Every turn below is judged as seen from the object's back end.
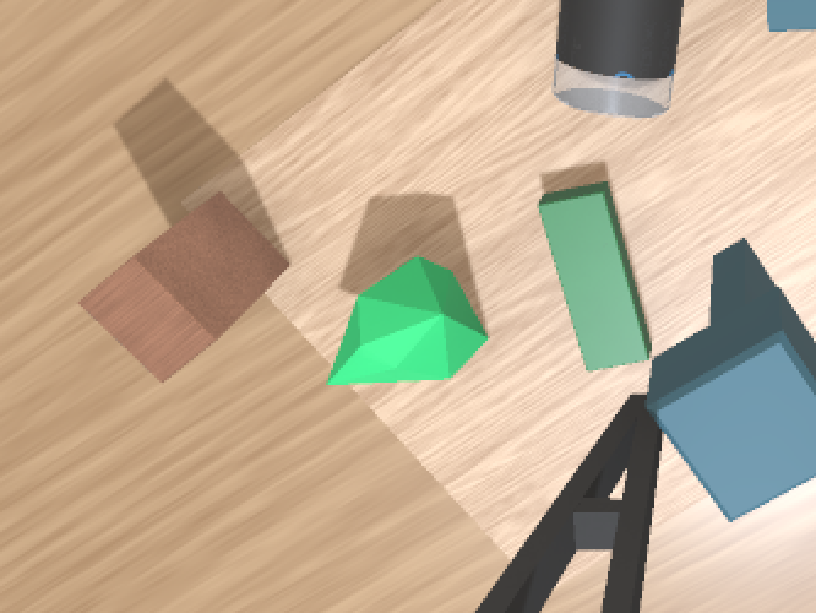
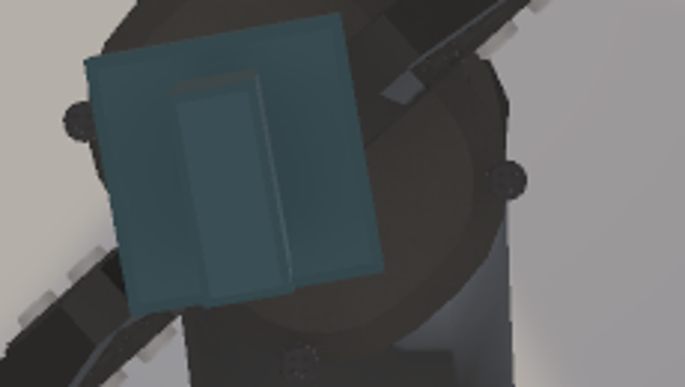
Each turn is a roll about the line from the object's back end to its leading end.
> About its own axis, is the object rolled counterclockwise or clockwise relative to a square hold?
counterclockwise
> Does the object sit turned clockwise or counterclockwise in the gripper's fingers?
counterclockwise
